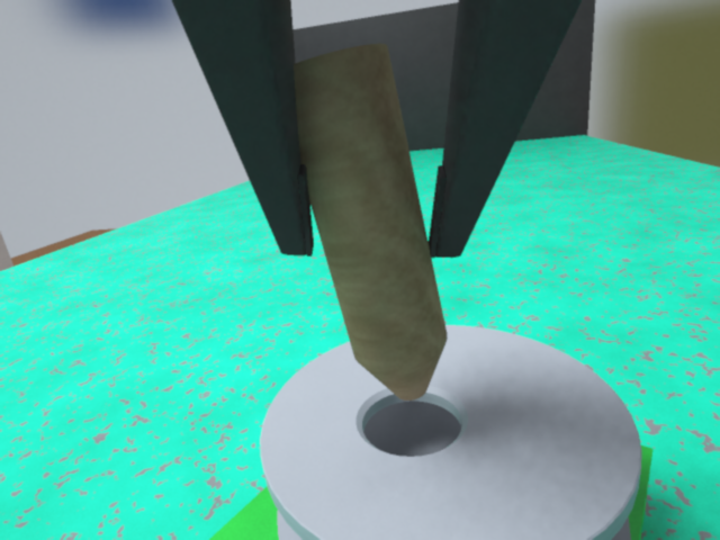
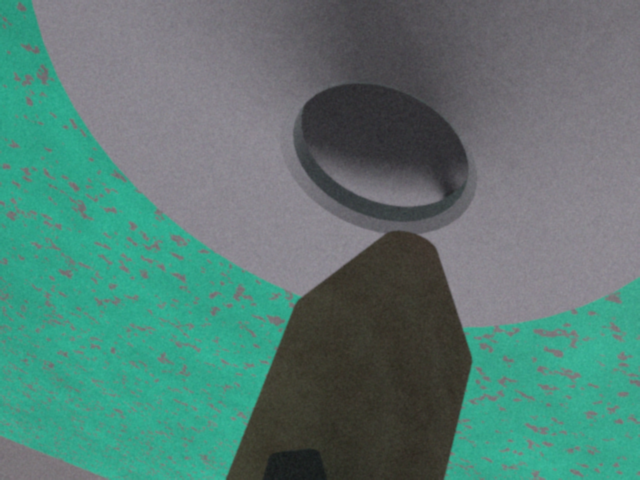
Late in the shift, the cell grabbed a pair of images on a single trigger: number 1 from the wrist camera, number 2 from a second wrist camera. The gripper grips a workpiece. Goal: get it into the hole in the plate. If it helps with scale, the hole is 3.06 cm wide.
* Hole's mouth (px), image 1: (410, 416)
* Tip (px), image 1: (411, 390)
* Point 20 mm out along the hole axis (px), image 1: (406, 359)
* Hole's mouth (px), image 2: (374, 165)
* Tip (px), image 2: (409, 247)
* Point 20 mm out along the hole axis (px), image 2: (334, 256)
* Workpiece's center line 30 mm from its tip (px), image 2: (346, 445)
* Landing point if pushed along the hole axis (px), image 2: (436, 171)
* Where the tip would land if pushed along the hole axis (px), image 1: (415, 439)

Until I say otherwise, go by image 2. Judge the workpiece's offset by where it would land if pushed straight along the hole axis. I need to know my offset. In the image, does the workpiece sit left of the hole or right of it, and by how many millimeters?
Right of it, 9.7 mm

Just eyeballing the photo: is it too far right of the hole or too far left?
It's too far right.

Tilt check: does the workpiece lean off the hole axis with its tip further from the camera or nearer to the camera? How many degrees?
Nearer, 7.6 deg

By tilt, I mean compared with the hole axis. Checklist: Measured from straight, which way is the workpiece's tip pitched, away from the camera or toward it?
The tip is pitched 7.6° toward the camera.

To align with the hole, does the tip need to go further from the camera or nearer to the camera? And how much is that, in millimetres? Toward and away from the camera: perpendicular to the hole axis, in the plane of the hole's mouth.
Further, 4.0 mm

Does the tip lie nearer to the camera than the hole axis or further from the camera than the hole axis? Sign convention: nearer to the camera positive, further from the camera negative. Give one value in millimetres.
4.0

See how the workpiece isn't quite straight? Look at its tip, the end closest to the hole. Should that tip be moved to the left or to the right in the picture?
Right

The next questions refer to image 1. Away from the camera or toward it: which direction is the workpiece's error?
Toward the camera.

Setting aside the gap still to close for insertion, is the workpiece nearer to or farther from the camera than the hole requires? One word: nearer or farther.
nearer
